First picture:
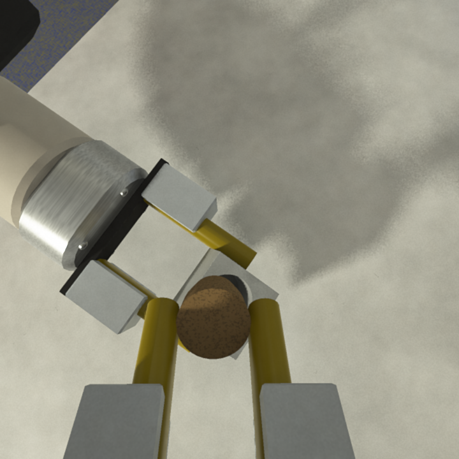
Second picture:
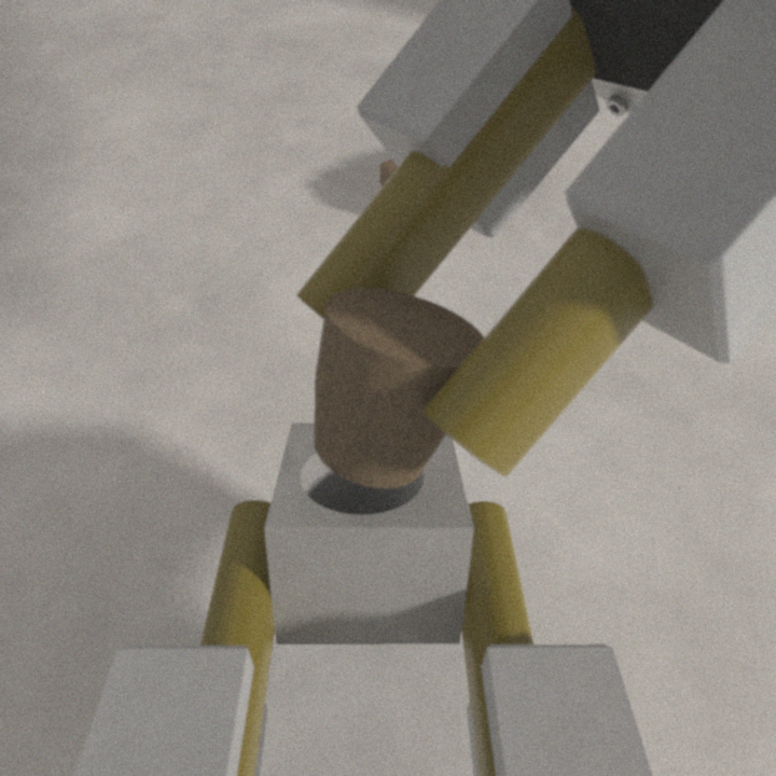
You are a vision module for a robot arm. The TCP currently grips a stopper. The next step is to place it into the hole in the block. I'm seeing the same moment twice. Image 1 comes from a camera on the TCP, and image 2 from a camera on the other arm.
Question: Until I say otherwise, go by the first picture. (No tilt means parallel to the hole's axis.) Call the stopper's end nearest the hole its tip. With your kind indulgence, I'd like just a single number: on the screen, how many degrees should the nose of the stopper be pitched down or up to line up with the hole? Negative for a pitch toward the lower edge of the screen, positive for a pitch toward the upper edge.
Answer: -9°
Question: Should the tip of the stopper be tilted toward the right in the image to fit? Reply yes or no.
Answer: no
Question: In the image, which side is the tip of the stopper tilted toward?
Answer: Right
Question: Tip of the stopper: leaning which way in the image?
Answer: Right
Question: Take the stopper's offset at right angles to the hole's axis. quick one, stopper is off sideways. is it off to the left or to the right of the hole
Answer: to the left
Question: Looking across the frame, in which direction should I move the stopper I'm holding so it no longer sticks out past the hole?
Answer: To the right.
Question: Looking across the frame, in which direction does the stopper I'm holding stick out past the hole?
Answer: To the left.
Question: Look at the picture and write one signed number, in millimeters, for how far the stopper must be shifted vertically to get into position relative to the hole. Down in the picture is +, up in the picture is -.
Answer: +4.5 mm
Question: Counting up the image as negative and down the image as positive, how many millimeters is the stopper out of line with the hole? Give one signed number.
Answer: -4.5 mm
